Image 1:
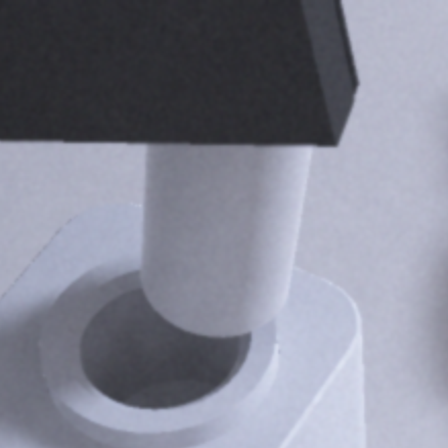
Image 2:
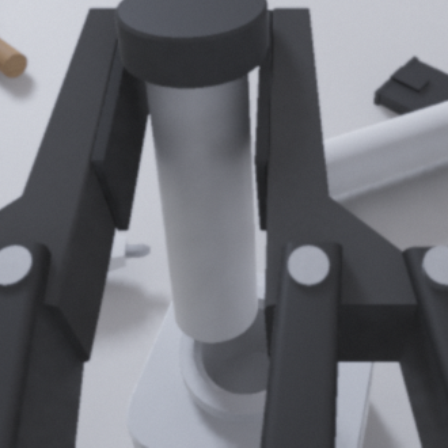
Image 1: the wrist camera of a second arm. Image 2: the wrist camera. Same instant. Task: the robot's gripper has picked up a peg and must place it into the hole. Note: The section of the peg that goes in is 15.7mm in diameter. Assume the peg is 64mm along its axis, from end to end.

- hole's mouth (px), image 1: (158, 337)
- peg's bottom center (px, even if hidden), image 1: (214, 282)
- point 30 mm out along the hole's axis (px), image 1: (116, 125)
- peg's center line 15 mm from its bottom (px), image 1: (225, 185)
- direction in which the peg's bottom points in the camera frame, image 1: [-0.17, 0.48, 0.86]
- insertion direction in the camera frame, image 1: [0.00, 0.52, 0.85]
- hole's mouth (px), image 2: (247, 345)
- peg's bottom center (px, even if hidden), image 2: (216, 310)
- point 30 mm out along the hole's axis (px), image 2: (238, 247)
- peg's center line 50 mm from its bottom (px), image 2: (198, 84)
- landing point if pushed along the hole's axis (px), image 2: (217, 321)
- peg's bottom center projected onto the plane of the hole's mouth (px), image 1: (218, 304)

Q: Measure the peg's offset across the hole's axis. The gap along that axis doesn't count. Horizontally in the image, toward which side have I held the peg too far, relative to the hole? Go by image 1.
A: The right.

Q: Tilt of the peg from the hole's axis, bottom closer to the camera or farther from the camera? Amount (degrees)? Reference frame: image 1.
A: farther, 4 degrees

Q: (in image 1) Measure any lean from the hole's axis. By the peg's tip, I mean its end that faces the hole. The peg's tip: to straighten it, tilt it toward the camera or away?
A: Toward, by 4°.

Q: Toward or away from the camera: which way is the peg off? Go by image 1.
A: Away from the camera

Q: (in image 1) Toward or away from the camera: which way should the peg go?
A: Toward the camera

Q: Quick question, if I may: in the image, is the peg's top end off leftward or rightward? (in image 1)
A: It is off 9° rightward.

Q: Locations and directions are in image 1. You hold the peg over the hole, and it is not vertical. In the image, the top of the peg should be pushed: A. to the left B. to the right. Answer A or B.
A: A

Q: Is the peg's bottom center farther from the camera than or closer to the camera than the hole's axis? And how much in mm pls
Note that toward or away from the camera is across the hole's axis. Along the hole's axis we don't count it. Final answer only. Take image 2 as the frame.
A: farther, 6 mm

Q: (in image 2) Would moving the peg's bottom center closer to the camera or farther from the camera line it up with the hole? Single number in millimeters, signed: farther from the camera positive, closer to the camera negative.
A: -6
